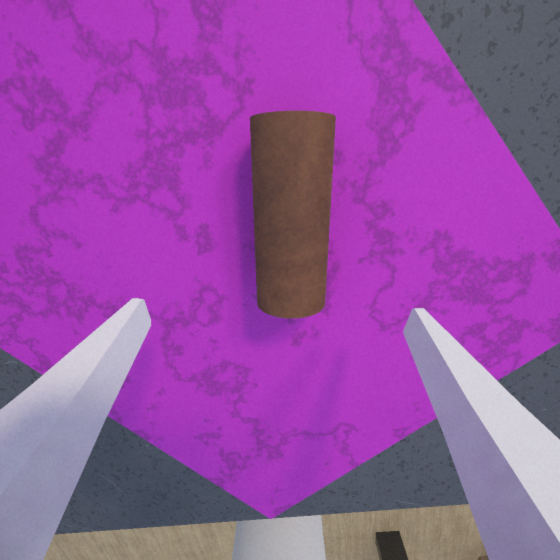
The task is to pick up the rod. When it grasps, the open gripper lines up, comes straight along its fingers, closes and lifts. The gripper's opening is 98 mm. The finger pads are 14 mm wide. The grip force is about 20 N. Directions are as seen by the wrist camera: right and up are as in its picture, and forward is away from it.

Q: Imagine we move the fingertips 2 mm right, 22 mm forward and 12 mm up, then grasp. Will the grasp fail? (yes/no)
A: no

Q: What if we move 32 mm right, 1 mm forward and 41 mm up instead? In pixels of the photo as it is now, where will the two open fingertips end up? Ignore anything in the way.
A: [234, 202] and [491, 211]

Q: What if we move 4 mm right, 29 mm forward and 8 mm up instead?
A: [184, 286] and [389, 293]

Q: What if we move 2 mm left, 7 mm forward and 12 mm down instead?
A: [150, 338] and [394, 346]
